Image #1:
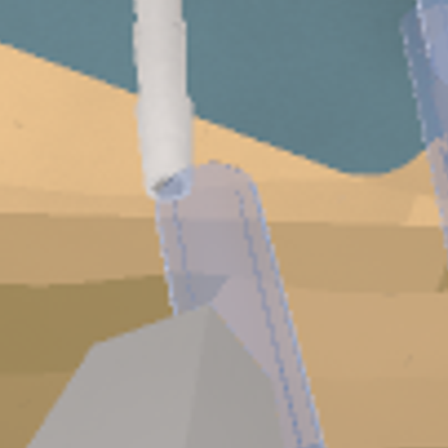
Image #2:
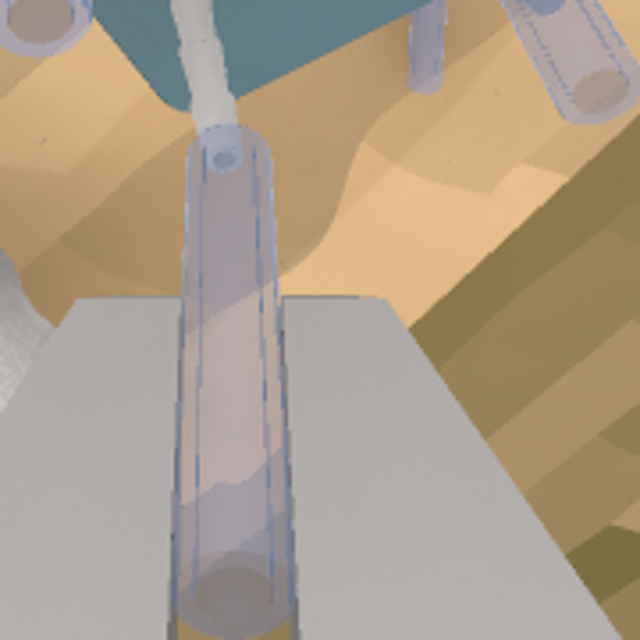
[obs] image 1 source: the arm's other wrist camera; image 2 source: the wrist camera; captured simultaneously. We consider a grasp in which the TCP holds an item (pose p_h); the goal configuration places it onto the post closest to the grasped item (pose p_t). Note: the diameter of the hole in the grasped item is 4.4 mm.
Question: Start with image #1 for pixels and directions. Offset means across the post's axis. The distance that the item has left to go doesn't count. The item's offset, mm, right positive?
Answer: 2 mm

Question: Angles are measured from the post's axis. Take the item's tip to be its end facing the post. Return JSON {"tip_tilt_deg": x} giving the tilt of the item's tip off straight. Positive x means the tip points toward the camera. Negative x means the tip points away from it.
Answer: {"tip_tilt_deg": -13}

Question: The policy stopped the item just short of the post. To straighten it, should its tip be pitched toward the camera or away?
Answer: Its tip should be pitched toward the camera.

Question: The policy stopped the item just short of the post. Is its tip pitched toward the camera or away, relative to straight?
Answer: Its tip is pitched away from the camera.

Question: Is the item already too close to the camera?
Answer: Yes

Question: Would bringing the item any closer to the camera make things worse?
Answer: Yes

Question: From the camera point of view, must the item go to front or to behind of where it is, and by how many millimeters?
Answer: To behind, 1 mm

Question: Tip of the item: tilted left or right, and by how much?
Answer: Left by 5°

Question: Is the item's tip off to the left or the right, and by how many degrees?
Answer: The left, 5°
